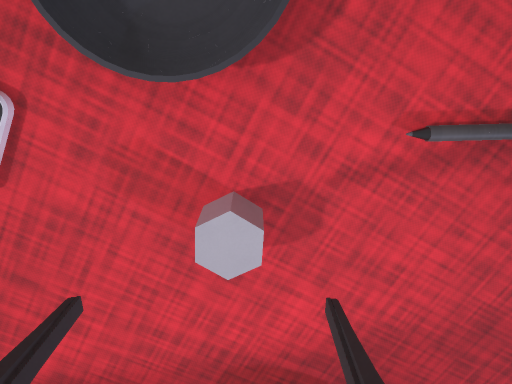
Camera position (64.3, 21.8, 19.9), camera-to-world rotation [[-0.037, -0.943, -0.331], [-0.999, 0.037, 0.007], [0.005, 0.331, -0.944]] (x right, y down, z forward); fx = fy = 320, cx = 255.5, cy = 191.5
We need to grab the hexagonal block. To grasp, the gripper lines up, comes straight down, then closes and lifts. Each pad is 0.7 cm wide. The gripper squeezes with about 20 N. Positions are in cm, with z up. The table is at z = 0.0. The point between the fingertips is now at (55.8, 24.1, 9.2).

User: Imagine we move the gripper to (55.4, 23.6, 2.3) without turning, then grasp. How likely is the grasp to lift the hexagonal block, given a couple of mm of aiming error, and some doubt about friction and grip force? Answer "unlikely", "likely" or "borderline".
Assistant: likely

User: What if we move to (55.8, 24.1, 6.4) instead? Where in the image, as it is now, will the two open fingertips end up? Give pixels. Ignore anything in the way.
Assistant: (111, 265) and (313, 267)

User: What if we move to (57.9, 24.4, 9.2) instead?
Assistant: (62, 257) and (318, 259)
